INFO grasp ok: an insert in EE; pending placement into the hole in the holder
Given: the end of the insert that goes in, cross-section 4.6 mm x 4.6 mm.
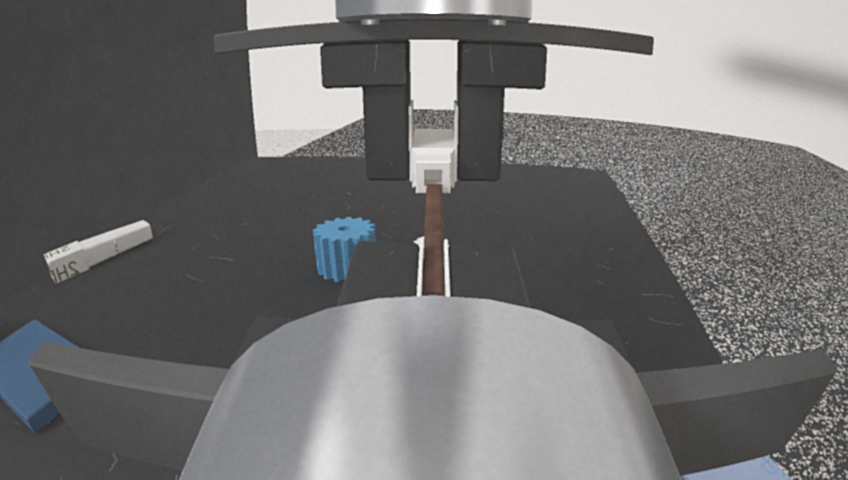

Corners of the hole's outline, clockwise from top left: (424, 169), (442, 169), (442, 186), (424, 186)
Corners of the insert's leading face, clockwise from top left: (426, 183), (442, 183), (442, 198), (426, 197)
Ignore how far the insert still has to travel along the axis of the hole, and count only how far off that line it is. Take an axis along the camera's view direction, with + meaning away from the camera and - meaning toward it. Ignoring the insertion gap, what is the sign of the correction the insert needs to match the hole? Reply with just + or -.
-
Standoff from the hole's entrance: 0 mm
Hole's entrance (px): (433, 177)
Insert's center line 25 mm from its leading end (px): (434, 230)
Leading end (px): (434, 190)
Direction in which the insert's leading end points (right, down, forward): [0.02, -0.48, 0.87]
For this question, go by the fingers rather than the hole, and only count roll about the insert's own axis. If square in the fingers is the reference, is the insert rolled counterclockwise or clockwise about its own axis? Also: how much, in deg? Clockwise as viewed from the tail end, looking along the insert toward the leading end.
0°
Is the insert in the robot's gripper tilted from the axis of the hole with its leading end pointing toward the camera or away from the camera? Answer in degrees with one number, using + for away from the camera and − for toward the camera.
0
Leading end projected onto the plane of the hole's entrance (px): (434, 190)
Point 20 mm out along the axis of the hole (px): (432, 207)
